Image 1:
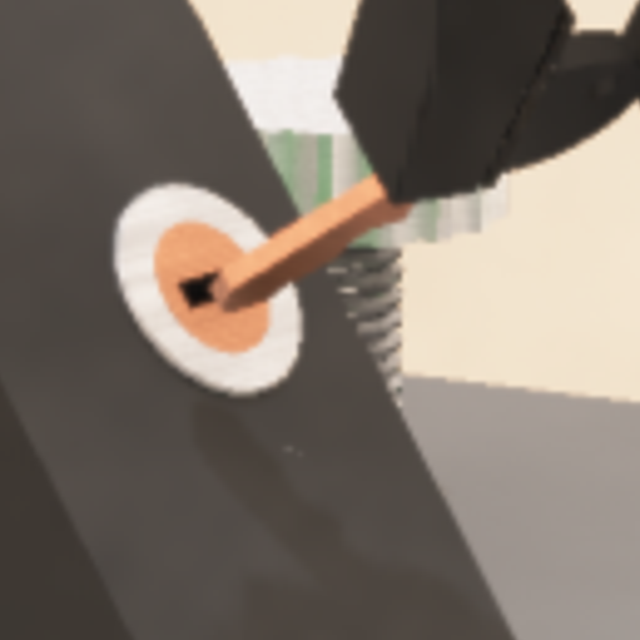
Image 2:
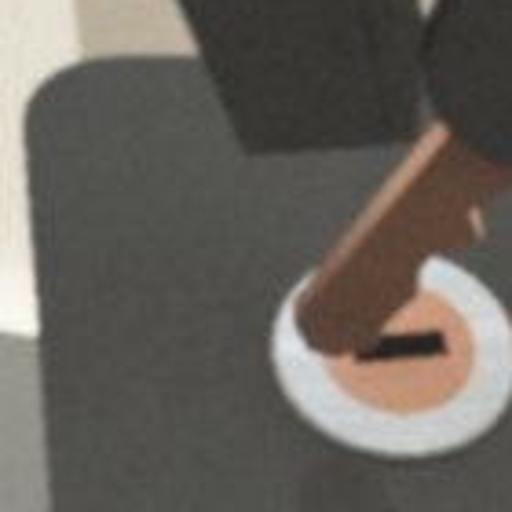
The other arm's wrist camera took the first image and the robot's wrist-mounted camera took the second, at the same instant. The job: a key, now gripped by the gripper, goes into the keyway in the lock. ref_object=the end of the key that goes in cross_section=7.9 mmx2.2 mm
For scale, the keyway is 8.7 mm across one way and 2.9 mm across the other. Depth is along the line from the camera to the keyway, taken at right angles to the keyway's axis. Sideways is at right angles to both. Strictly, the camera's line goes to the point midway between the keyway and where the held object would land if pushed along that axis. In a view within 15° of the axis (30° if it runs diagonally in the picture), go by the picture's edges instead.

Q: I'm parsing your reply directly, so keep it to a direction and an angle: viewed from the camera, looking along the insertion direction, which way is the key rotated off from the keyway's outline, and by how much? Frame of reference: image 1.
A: clockwise 11°

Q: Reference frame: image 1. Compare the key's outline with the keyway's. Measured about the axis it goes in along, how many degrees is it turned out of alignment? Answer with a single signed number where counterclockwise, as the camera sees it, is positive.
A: -11 degrees

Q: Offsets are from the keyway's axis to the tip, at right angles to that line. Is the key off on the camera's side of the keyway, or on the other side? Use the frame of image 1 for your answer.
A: the camera's side

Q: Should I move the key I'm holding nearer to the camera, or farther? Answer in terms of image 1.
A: I should move it farther.

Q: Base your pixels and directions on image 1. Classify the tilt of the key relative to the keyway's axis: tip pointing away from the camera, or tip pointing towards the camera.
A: towards

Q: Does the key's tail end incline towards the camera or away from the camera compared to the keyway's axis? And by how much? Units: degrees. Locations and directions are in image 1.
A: away, 21°

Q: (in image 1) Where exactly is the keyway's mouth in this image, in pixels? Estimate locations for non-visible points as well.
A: (212, 287)

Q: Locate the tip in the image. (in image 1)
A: (221, 301)

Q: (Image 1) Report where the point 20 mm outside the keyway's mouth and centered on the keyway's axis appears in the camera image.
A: (341, 190)

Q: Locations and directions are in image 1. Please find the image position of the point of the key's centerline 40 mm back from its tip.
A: (579, 81)

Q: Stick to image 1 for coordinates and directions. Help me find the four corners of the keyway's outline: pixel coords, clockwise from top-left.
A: (175, 282), (235, 265), (249, 292), (189, 309)

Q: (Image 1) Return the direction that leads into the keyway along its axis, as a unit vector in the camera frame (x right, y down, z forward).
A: [-0.66, 0.30, 0.69]

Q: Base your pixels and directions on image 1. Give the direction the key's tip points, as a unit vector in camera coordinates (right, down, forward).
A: [-0.83, 0.41, 0.38]

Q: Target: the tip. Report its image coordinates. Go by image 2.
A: (321, 344)

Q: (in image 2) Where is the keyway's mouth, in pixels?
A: (399, 346)

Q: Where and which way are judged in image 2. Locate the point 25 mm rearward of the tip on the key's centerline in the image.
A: (481, 162)

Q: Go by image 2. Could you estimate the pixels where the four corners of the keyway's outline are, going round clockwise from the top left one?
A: (348, 337), (443, 328), (449, 356), (354, 365)

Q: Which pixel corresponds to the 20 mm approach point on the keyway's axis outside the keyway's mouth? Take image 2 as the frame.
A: (432, 215)

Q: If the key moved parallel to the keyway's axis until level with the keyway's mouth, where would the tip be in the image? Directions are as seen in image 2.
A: (315, 389)

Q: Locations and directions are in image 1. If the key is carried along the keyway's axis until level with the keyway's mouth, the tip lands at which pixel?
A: (173, 337)
